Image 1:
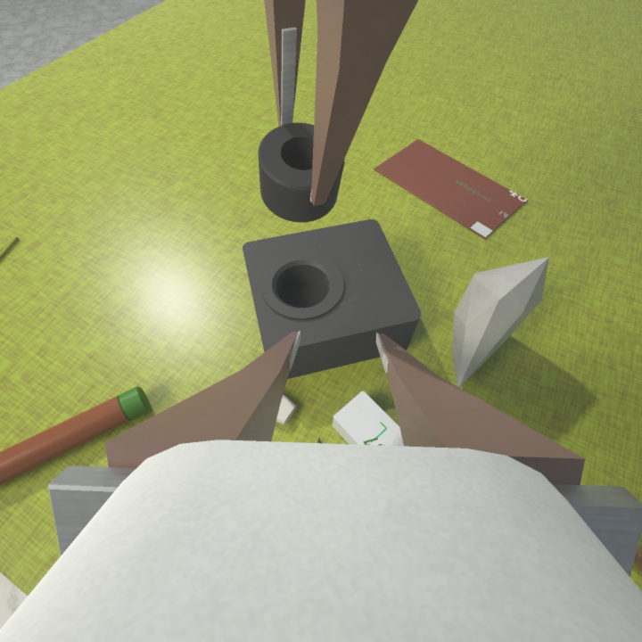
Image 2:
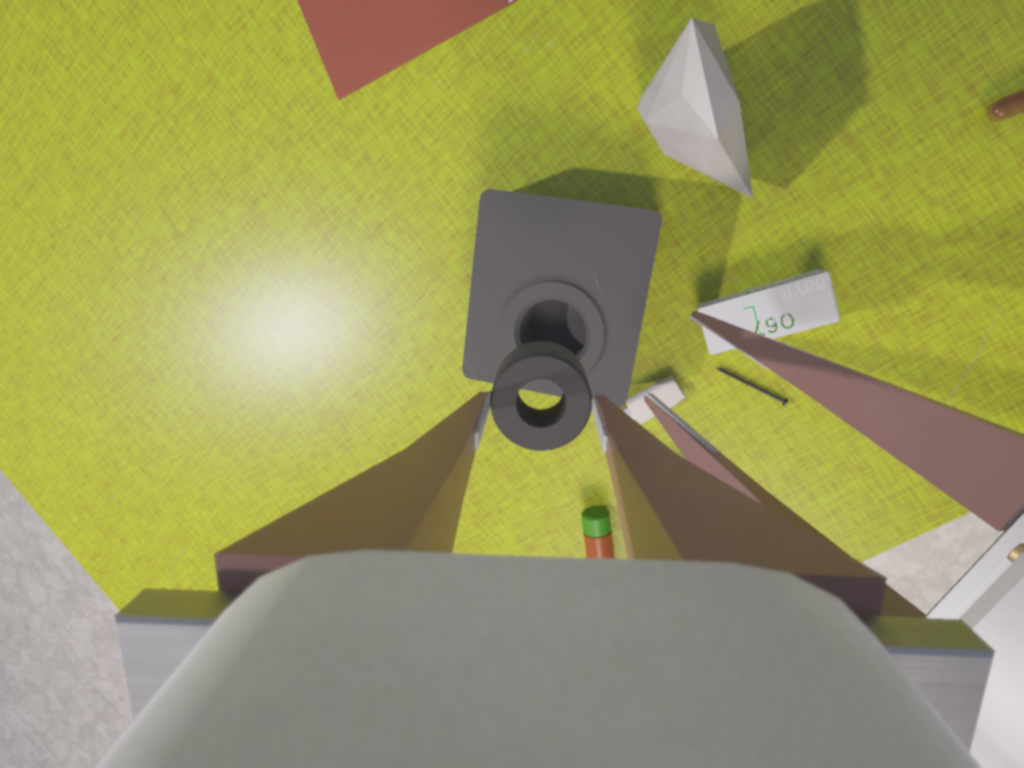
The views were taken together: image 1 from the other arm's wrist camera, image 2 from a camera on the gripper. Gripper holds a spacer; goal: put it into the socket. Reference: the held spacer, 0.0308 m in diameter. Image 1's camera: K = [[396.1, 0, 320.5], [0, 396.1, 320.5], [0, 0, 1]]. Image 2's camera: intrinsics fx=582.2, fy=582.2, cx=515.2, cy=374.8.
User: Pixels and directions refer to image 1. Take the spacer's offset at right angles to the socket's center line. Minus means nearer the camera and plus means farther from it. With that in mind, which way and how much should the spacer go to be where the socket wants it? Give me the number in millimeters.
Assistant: +10.6 mm

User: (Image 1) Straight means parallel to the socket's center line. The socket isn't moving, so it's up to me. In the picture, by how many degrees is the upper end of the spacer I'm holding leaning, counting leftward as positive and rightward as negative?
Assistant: -5°

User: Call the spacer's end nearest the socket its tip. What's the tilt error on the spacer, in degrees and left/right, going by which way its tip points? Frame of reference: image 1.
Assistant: 5° left

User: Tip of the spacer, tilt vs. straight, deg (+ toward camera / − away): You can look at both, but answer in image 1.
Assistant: -11°

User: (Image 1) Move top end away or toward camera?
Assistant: away

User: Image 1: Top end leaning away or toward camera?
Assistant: toward
